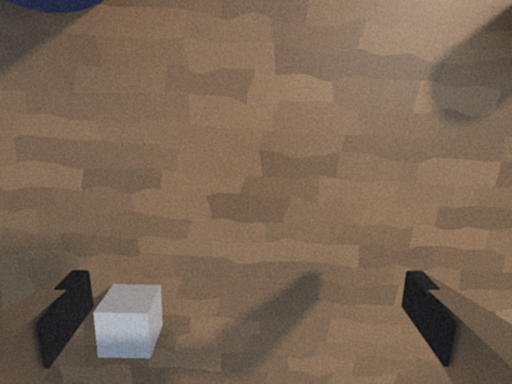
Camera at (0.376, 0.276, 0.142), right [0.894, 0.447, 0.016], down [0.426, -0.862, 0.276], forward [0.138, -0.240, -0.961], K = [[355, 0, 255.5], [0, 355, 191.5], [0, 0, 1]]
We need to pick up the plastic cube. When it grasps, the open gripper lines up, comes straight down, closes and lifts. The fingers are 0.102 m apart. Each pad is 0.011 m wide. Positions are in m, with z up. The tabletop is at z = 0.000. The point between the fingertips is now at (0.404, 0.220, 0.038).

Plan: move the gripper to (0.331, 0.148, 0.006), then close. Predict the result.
A finger hits the plastic cube on the way in.

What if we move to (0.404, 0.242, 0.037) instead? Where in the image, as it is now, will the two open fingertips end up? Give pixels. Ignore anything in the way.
(117, 230) and (439, 231)

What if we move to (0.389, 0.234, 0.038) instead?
(61, 234) and (387, 235)

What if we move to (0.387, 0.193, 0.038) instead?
(15, 332) and (317, 332)

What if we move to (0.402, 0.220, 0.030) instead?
(97, 273) and (388, 273)
